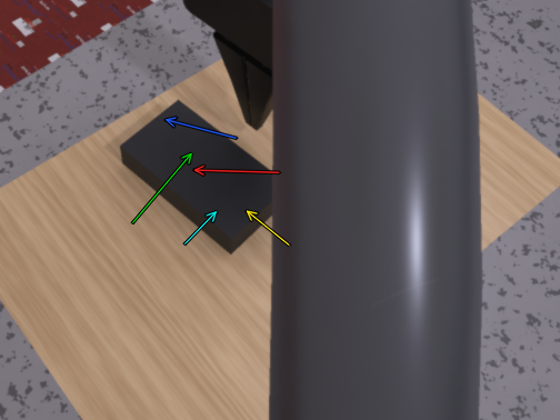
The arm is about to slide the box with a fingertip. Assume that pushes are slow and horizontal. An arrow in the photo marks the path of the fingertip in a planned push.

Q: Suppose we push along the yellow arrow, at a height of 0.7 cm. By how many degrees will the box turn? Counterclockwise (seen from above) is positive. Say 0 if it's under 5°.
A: 0
